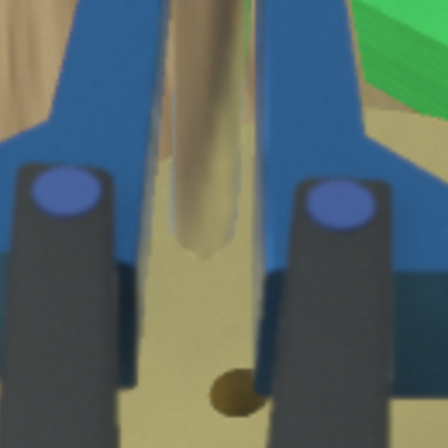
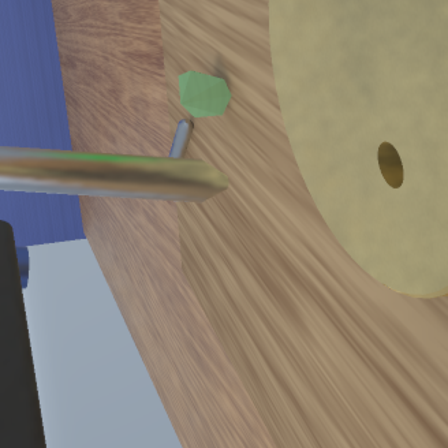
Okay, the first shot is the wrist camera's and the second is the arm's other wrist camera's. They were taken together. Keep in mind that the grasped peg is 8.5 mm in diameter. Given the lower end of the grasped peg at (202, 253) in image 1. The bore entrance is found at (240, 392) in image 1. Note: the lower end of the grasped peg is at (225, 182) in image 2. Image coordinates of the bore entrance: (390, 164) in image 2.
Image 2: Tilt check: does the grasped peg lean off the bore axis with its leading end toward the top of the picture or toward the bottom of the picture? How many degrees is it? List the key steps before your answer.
Leading end at (225, 182)
30 mm back along its center line: (75, 172)
If it were straight, that would be at (74, 202)
The difference has a component of 29.2 px toward the top of the picture
At about 5.17 px/mm, that's 29.2 / 5.17 = 5.6 mm
Its tail end leans asin(5.6 / 30) = 11° that way, so its leading end points toward the bottom of the picture
Answer: 11° down
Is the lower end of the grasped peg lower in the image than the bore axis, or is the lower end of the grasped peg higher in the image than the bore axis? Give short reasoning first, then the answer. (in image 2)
Leading end at (225, 182), bore at (390, 164)
Gap along the axis ≈ 32.1 mm
Pushed straight in, it lands at (390, 160)
Its miss has a component of 4.3 px toward the top of the picture
Scale that way ≈ 5.28 px/mm
Offset = 4.3 / 5.28 = 0.8 mm
Answer: Higher
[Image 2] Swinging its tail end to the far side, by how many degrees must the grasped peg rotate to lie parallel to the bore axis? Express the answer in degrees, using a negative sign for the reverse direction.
7
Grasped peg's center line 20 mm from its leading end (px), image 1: (206, 145)
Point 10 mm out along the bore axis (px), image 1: (227, 353)
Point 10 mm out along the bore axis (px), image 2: (338, 171)
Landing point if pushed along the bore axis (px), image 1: (246, 391)
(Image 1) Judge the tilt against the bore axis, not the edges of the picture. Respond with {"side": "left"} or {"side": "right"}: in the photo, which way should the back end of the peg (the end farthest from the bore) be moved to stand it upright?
{"side": "left"}
